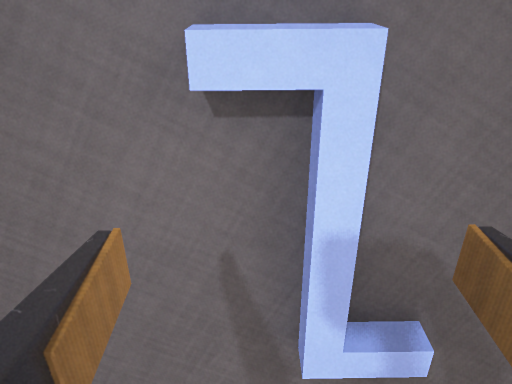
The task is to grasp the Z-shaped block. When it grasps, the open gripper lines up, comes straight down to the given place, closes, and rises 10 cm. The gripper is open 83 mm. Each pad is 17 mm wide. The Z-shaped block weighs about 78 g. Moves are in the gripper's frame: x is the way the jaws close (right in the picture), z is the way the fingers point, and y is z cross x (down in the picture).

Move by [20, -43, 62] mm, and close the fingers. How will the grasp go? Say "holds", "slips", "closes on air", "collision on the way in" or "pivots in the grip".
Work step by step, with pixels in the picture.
Open fingertips: [215, 40] and [460, 38]
Their height above the table: 7 mm
Way in: a finger hits the Z-shaped block at [210, 29].
Answer: collision on the way in

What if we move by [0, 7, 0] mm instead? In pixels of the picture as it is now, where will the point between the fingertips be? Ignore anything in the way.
[292, 276]

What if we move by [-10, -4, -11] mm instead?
[252, 268]

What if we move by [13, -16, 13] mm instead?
[342, 171]
